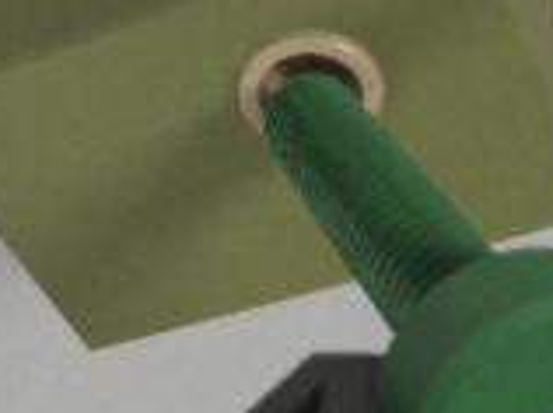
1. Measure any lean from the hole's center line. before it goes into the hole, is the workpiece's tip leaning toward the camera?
no
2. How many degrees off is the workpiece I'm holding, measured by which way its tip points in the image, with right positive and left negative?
-19°
